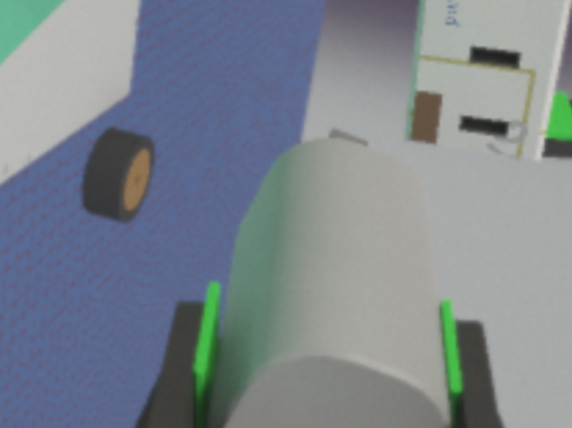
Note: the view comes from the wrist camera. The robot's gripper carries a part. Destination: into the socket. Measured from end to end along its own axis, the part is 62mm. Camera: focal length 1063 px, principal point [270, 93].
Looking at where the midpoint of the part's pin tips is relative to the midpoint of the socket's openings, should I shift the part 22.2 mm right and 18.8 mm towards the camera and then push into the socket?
Not yet. Swing the part's rear end 9° left, pivoting on its tip. Roll it 21° counterclockwise, as seen from its rear end. Then make that move, and guide it straight in.
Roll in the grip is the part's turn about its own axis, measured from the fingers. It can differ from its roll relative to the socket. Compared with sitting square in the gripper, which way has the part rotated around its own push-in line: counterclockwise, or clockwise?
It has rotated clockwise, by 21 degrees.
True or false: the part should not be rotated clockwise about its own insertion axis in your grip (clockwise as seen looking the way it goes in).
True
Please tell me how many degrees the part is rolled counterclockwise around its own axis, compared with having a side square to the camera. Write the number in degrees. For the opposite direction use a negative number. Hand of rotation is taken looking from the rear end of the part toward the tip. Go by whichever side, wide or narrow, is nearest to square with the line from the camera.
-23
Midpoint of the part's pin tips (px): [332, 165]
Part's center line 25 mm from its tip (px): [328, 259]
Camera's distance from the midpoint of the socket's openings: 17.2 cm
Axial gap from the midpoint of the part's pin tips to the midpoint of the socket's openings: 2.7 mm
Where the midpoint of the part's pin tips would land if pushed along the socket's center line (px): [334, 156]
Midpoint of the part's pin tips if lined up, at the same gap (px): [488, 100]
